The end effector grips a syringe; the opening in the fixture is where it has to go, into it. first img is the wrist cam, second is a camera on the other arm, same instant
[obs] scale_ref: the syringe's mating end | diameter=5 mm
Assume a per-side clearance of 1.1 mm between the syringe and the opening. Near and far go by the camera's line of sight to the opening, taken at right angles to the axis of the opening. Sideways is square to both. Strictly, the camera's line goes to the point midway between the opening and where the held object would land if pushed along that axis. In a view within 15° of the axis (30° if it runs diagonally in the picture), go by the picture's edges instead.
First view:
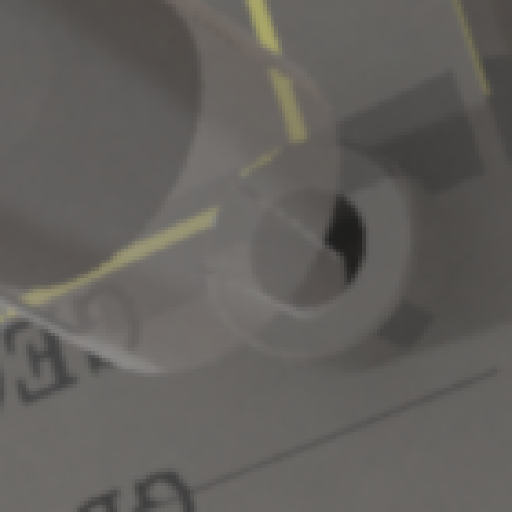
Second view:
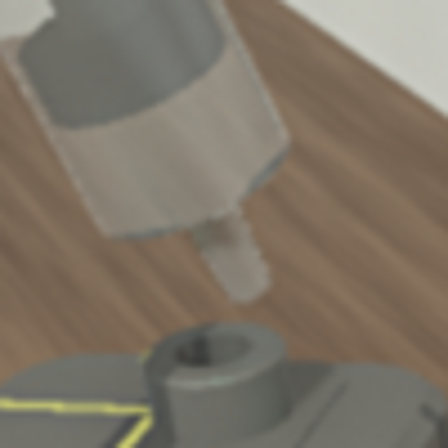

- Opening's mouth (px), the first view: (307, 247)
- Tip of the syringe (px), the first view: (315, 284)
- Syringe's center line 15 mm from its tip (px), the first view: (157, 189)
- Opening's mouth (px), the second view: (213, 350)
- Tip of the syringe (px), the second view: (251, 290)
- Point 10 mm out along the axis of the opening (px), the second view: (196, 250)
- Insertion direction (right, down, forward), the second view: [0.05, 0.90, 0.44]
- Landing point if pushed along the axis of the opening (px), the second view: (260, 345)
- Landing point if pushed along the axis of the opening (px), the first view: (350, 300)

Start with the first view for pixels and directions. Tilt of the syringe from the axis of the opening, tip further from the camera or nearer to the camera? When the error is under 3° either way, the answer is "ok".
Nearer

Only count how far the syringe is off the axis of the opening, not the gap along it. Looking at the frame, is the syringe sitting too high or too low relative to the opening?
Too low

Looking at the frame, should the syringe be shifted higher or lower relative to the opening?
Higher

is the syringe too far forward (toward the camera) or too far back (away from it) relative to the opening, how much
too far forward, 3.9 mm

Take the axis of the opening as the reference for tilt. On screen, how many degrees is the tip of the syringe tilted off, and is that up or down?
3°, down
